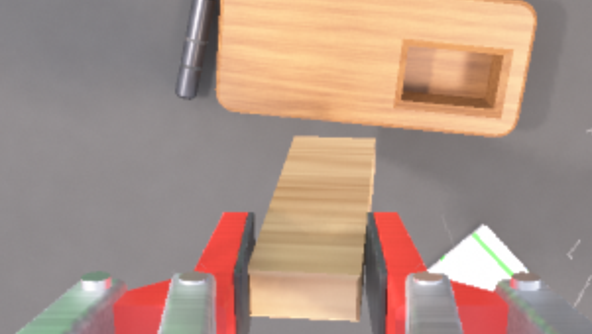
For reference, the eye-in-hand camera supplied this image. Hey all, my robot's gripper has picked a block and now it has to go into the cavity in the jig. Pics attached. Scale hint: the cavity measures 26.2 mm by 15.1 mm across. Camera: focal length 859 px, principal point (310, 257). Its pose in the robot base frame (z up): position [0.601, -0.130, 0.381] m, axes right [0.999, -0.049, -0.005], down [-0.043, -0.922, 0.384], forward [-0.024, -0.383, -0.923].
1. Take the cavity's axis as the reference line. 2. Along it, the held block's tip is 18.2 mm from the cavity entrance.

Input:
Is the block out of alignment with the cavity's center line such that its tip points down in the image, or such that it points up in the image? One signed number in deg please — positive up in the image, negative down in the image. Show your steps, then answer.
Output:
Tip at (334, 154)
50 mm back along its center line: (316, 237)
If it were straight, that would be at (339, 220)
The difference has a component of 17.8 px down in the image
At about 4.48 px/mm, that's 17.8 / 4.48 = 4.0 mm
Its rear end leans asin(4.0 / 50) = 5° that way, so its tip points up in the image
So: +5
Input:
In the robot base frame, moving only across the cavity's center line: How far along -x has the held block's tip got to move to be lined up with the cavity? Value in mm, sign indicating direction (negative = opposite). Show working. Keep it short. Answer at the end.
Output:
Move right ≈ 32.5 mm, along [1.00, -0.05, 0.00]
Move down in the image ≈ -16.1 mm, along [-0.05, -1.00, 0.00]
x: 32.5 × 1.0 + -16.1 × -0.05 = 33.3 mm
So: -33.3
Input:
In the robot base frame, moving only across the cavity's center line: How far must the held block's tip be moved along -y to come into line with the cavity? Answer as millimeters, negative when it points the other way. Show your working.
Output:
Move right ≈ 32.5 mm, along [1.00, -0.05, 0.00]
Move down in the image ≈ -16.1 mm, along [-0.05, -1.00, 0.00]
y: 32.5 × -0.05 + -16.1 × -1.0 = 14.5 mm
So: -14.5
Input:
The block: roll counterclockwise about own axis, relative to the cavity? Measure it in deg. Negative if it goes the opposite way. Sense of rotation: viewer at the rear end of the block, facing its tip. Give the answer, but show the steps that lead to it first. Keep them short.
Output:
Across its tip, its midline runs from (297, 153) to (372, 155)
Matched to the cavity, that would run from (297, 149) to (371, 158)
So it's rolled about 6° counterclockwise
So: +6
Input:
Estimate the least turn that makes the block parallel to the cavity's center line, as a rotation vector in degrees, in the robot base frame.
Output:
[-4, 6, 0]
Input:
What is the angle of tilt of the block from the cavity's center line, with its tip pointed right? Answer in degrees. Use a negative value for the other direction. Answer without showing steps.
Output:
+5
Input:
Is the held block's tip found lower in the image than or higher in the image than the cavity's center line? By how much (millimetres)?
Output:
Lower, 16.1 mm
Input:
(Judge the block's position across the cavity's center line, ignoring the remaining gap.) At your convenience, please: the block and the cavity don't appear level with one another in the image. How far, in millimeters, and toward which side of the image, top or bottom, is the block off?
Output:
Toward the bottom, 16.1 mm
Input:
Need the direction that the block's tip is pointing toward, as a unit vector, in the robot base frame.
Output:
[0.10, 0.07, -0.99]
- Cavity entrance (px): (452, 79)
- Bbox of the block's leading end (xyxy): [297, 138, 372, 170]
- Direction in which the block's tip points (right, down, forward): [0.10, -0.45, 0.89]
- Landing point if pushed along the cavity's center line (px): (333, 136)
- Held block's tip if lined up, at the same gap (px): (463, 93)
